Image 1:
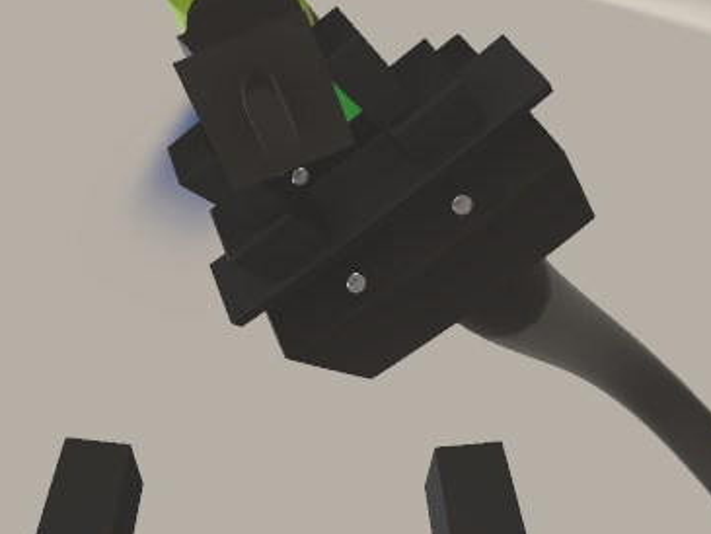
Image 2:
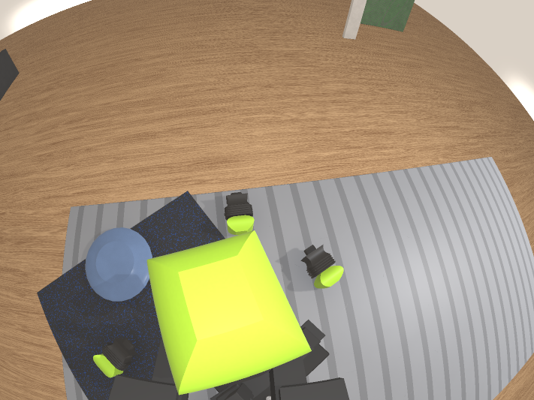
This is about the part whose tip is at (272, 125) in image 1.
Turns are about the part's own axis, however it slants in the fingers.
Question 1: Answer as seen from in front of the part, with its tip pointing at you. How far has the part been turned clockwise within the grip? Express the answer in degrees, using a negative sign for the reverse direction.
19

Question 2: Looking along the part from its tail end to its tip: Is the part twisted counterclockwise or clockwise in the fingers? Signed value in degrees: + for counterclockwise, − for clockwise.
19

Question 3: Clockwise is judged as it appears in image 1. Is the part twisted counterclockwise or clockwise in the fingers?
Clockwise
